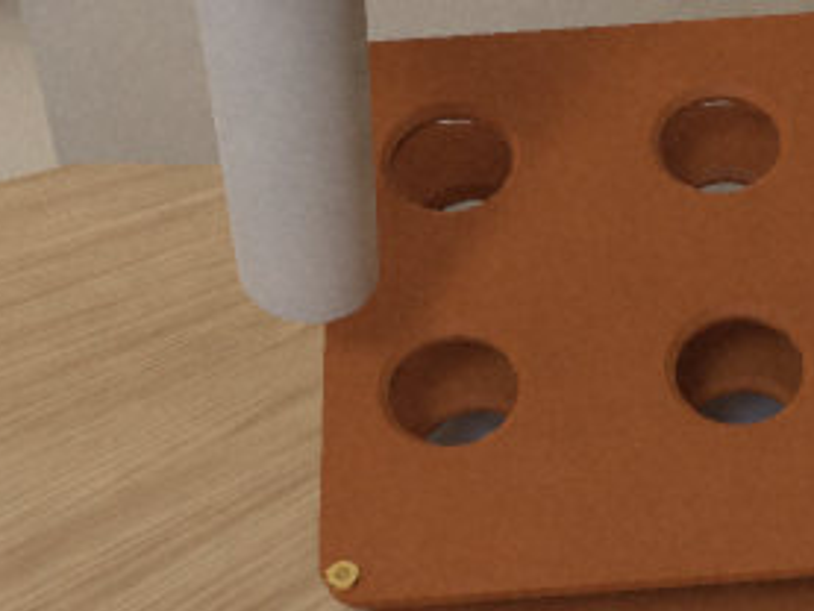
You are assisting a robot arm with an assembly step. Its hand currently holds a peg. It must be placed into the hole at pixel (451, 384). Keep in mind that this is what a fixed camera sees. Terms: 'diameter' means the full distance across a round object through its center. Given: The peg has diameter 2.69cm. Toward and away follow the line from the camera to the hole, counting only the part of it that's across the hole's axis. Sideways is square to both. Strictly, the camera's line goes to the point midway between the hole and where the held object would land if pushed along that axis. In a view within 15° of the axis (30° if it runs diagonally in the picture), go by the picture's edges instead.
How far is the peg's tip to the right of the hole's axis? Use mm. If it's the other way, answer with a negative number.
-18.9

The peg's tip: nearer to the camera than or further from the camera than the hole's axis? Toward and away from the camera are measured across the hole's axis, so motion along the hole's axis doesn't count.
further

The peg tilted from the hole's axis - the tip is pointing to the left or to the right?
left

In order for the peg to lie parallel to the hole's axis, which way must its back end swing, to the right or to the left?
left

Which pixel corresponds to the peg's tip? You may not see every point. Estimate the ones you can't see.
[309, 273]

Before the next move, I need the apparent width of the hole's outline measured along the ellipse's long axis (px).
132

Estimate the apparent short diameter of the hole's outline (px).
109

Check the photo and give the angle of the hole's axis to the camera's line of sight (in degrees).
35

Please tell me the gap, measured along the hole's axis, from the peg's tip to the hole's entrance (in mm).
28.6

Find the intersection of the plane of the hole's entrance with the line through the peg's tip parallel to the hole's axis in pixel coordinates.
[344, 356]
